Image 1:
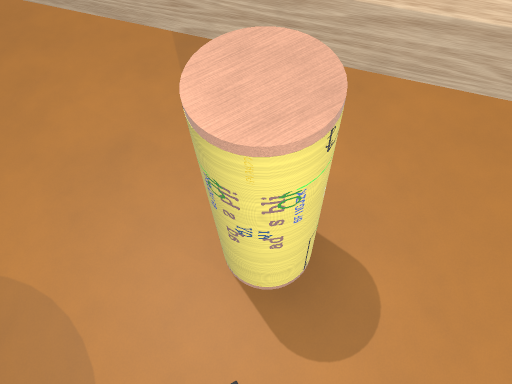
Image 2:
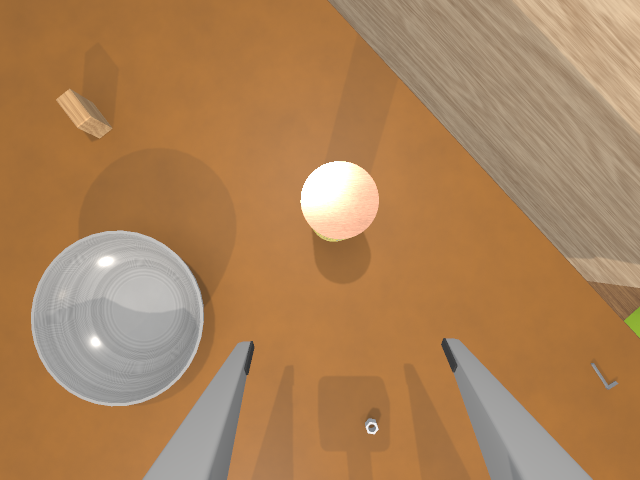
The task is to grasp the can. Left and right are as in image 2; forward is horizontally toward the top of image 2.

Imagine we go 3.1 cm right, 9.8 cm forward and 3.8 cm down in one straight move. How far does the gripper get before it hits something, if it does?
All the way
